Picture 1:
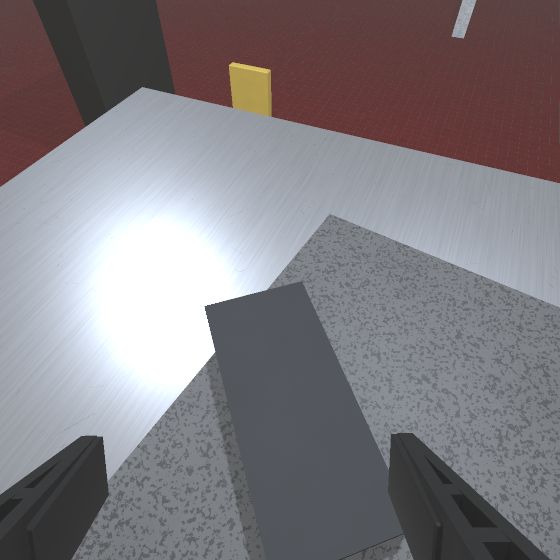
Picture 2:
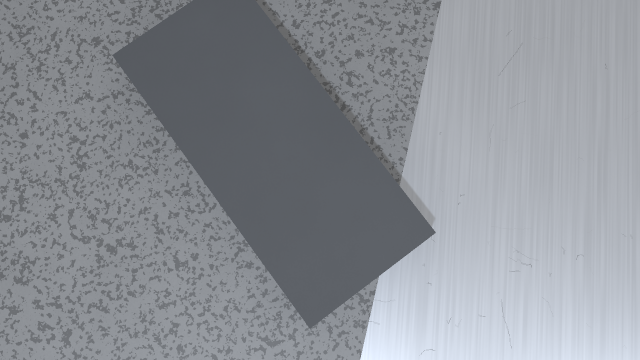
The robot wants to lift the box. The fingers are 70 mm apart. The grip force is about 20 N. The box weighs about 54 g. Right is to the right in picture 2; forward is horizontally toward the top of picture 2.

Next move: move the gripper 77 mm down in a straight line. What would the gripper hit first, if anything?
Nothing
